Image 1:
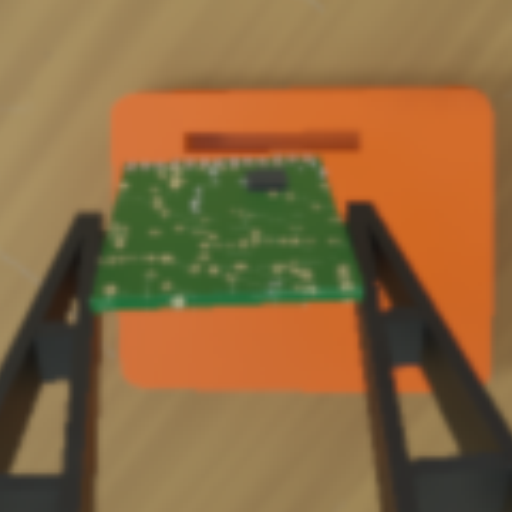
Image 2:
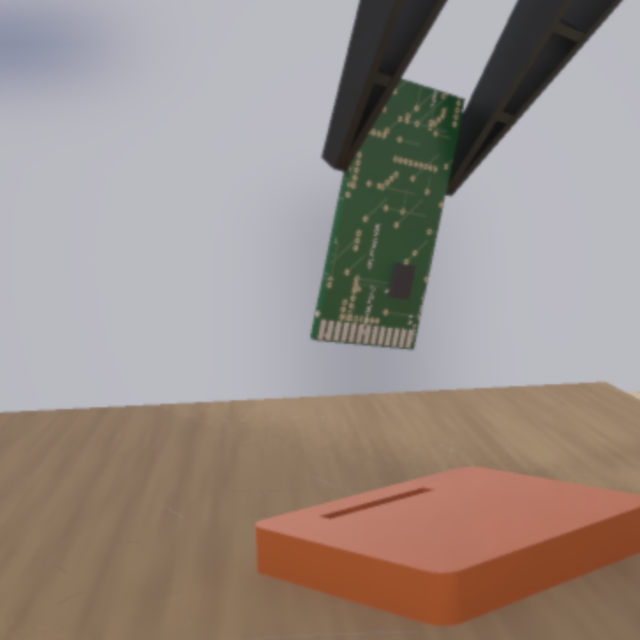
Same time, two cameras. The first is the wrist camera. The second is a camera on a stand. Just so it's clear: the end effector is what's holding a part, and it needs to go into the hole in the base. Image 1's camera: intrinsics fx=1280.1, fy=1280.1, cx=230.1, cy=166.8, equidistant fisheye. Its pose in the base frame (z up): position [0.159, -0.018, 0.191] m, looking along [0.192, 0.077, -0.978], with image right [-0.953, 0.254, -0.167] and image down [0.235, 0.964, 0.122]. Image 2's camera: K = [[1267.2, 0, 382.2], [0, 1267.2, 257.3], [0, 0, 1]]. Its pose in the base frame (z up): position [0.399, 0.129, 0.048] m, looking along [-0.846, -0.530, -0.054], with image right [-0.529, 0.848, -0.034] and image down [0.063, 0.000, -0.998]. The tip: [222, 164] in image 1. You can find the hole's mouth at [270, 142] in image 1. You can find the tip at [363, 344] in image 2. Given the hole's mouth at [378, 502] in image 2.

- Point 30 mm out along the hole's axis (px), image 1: [241, 164]
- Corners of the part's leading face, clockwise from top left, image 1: [123, 162], [320, 154], [320, 165], [124, 173]
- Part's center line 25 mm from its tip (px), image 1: [224, 219]
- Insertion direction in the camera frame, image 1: [0.17, -0.12, 0.98]
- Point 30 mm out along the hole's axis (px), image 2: [373, 351]
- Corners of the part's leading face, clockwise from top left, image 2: [309, 338], [408, 348], [413, 350], [315, 340]
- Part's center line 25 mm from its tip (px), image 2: [389, 218]
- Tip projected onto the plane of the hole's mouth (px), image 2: [369, 504]
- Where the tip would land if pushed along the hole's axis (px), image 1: [255, 140]
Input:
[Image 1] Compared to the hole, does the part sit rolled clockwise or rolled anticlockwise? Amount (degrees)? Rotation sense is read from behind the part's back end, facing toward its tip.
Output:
0°
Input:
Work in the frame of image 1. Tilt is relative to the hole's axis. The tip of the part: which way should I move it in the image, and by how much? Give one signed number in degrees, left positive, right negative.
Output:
-10°
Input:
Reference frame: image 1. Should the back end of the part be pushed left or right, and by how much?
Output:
Left, 10°
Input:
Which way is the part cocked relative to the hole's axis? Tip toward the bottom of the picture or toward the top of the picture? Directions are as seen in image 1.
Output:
Up
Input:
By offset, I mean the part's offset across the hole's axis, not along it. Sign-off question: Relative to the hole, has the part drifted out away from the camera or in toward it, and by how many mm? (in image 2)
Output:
In toward the camera, 1.5 mm
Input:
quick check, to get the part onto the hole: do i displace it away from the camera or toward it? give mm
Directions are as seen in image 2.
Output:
away from the camera, 1.5 mm
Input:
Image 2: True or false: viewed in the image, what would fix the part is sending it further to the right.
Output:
True
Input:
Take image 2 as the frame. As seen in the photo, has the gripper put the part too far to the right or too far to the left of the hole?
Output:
It has put it too far to the left.
